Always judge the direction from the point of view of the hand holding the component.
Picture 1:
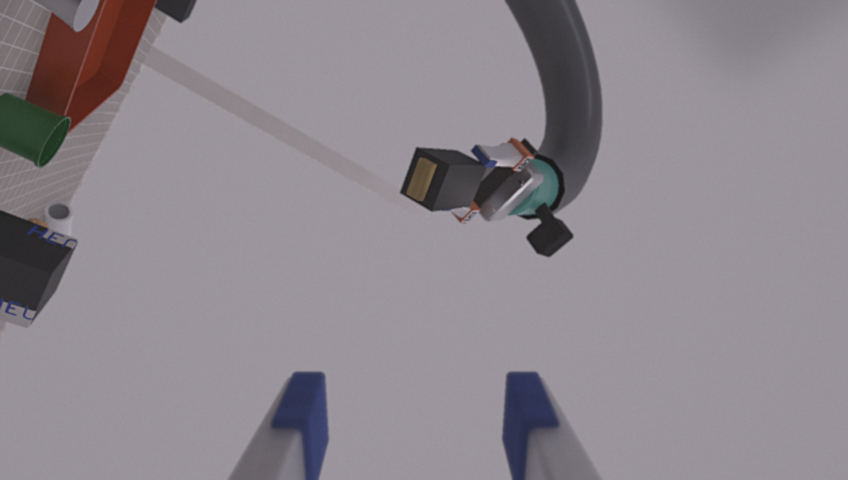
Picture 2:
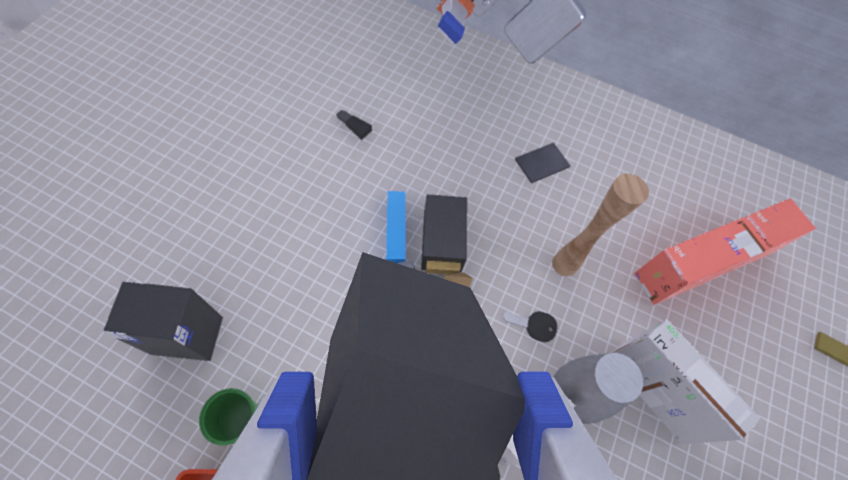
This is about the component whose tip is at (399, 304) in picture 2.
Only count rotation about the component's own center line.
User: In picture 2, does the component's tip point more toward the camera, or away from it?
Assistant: away
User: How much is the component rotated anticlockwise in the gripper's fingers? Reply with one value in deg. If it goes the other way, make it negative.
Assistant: -21
